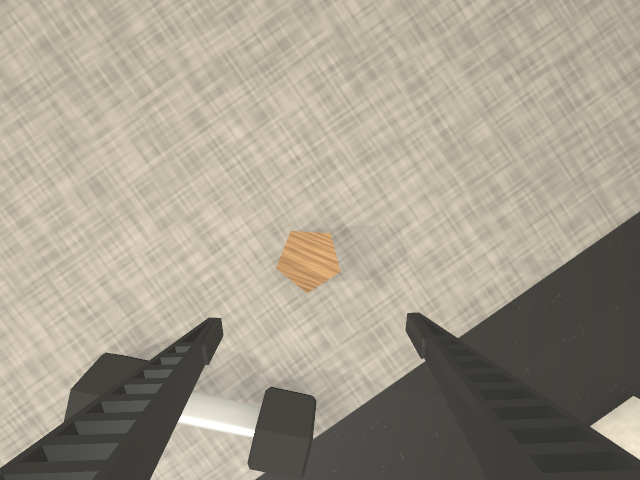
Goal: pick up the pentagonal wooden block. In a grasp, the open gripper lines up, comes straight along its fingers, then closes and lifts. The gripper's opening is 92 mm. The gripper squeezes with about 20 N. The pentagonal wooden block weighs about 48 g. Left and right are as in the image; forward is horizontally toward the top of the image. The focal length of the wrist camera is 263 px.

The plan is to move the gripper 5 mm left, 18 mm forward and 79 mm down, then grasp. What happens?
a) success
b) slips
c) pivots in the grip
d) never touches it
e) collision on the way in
d

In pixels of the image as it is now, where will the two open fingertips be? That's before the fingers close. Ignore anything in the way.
[250, 269] and [365, 267]

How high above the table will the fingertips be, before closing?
51 mm

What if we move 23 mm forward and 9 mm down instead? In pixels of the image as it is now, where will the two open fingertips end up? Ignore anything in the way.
[228, 278] and [400, 274]

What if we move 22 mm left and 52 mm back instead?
[179, 428] and [362, 422]

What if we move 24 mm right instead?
[271, 326] and [452, 321]

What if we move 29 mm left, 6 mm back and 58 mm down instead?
[209, 306] and [338, 303]

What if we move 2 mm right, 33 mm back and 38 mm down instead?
[246, 355] and [387, 351]

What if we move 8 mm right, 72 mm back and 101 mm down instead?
[271, 366] and [374, 363]

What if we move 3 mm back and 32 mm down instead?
[240, 312] and [387, 309]
